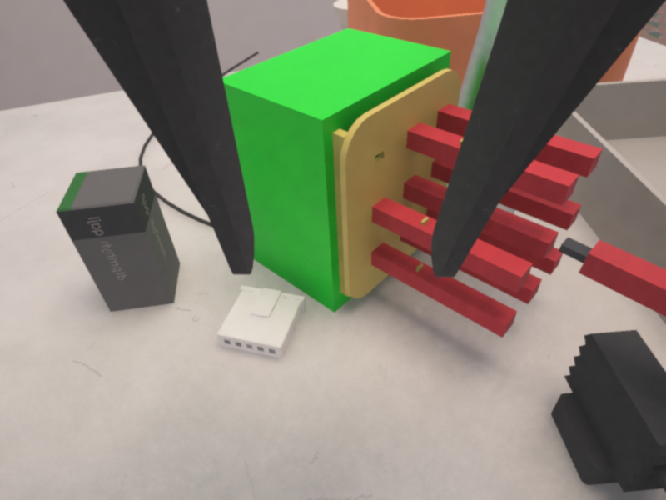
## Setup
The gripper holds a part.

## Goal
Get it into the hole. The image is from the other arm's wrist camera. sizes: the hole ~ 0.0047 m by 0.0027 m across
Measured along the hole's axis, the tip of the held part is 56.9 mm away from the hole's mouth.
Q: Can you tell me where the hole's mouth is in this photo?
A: (379, 157)
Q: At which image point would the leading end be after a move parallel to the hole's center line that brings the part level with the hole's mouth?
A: (378, 167)
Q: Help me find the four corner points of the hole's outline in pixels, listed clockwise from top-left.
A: (374, 156), (384, 150), (384, 158), (374, 164)
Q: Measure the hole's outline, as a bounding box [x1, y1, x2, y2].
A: [374, 150, 384, 164]
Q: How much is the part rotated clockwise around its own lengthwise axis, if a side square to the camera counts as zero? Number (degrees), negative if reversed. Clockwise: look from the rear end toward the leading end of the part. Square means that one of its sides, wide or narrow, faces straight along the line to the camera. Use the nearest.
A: -35
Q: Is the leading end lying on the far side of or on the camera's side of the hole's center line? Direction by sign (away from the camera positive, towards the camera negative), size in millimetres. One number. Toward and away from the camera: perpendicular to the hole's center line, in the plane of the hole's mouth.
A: 1.4
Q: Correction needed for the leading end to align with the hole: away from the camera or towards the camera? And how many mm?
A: 1.4 mm towards
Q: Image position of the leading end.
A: (563, 243)
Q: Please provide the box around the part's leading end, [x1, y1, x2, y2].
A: [557, 236, 568, 251]
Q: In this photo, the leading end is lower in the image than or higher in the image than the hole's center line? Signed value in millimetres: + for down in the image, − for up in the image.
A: 3.0
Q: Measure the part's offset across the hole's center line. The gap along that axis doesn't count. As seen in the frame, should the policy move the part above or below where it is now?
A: Above
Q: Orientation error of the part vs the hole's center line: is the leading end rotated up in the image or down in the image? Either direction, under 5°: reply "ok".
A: ok
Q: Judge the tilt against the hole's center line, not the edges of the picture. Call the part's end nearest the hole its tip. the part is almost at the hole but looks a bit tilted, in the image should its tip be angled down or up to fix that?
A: its tip should be angled down.
